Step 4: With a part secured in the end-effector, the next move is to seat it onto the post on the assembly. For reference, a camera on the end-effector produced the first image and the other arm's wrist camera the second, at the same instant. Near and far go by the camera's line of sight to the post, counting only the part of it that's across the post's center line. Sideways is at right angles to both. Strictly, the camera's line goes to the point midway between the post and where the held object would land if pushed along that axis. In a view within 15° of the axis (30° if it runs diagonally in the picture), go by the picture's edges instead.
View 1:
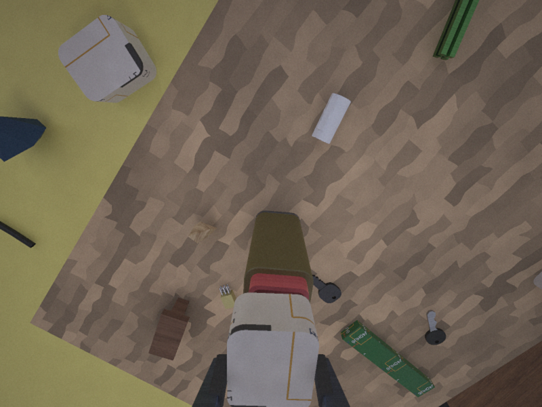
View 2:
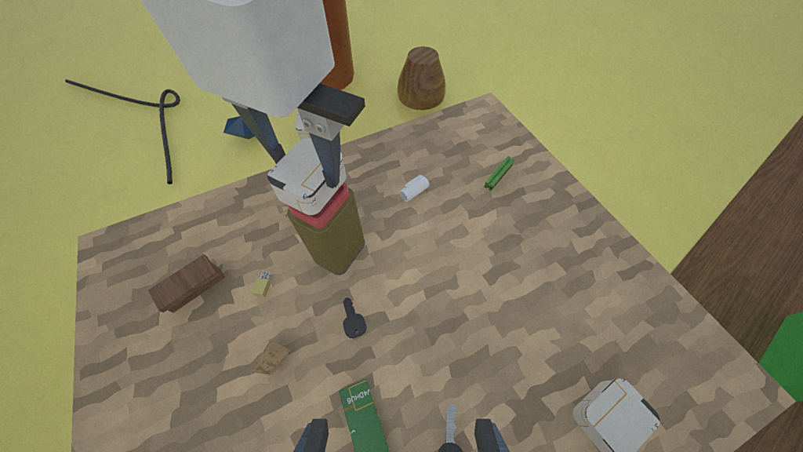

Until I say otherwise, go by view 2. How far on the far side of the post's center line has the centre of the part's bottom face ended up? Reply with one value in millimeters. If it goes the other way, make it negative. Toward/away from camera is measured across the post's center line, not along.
3
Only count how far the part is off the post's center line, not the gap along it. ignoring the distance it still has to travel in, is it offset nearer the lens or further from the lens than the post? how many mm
further from the lens, 3 mm
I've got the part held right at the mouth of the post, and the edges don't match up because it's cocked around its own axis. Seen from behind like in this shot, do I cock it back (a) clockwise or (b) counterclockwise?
a
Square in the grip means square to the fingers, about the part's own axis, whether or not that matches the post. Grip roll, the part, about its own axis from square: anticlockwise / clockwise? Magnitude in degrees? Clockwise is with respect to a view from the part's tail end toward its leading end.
clockwise, 3 degrees
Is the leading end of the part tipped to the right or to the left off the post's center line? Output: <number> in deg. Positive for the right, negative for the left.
-2
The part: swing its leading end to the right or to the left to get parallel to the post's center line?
right
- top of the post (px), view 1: [276, 318]
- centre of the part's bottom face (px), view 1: [270, 331]
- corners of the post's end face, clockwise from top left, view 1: [249, 284], [310, 289], [300, 348], [245, 343]
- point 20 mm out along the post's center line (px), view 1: [276, 350]
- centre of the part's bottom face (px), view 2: [312, 185]
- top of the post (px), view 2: [318, 195]
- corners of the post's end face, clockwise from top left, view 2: [318, 170], [349, 185], [318, 223], [285, 205]
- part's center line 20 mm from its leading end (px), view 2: [306, 168]
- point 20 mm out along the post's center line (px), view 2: [311, 179]
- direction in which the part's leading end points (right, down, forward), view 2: [-0.02, 0.51, 0.86]
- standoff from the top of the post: 10 mm
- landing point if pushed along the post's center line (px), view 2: [315, 193]
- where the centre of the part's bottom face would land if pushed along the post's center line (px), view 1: [271, 316]
